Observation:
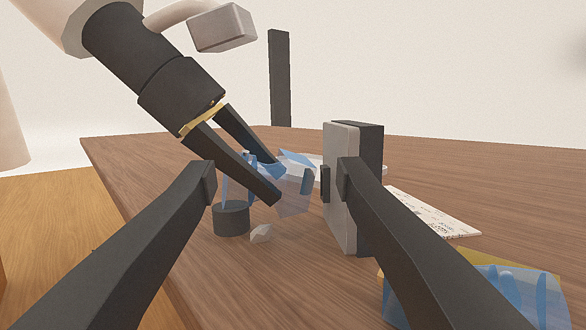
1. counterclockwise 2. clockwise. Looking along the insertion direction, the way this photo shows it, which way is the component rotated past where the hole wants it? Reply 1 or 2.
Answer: 2
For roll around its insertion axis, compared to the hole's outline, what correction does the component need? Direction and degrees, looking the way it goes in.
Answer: Counterclockwise 10°
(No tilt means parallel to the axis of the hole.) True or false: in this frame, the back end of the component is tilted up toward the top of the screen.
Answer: True
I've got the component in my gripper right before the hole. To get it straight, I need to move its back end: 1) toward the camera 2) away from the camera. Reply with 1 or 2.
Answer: 2
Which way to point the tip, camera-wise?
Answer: Toward the camera.
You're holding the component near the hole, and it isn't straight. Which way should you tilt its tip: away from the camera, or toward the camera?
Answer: toward
